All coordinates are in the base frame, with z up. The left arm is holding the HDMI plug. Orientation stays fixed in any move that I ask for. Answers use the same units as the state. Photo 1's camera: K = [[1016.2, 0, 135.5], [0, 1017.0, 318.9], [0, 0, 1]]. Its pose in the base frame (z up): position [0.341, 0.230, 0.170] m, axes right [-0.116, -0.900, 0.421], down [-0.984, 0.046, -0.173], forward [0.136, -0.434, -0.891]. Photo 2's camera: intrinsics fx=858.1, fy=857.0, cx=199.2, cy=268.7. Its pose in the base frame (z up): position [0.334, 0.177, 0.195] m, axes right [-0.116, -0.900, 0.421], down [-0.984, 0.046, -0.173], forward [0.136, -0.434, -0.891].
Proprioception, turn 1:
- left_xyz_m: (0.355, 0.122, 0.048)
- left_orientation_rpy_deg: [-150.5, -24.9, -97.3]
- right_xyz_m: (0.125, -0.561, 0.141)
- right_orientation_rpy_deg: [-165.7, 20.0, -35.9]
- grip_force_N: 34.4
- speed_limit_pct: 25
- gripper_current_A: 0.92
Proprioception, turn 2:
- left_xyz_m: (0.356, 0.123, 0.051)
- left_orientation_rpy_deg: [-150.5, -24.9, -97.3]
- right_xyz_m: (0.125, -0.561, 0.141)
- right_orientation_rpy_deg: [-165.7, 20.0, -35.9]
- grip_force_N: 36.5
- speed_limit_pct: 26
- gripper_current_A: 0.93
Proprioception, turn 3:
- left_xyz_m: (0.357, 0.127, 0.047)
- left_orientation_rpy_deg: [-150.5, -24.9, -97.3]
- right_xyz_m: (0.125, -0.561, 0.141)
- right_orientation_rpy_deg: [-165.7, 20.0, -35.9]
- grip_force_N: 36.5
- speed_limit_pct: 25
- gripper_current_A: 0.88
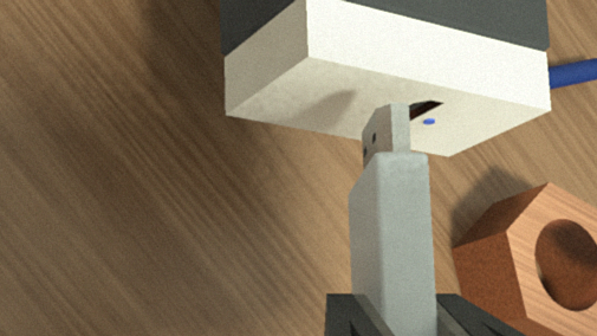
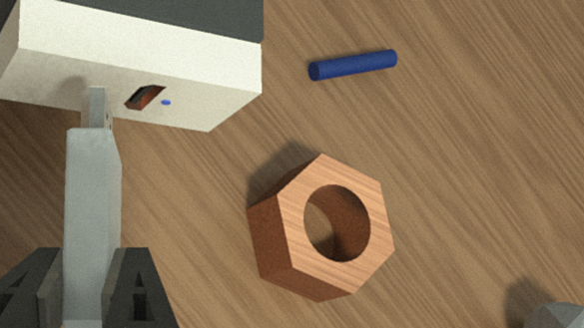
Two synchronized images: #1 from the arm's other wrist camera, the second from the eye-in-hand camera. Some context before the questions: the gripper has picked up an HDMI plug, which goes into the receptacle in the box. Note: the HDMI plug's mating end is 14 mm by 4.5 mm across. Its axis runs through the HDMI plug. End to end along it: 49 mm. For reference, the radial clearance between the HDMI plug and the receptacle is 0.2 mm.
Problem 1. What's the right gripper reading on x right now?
0.125 m

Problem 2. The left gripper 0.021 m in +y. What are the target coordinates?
(0.357, 0.148, 0.047)
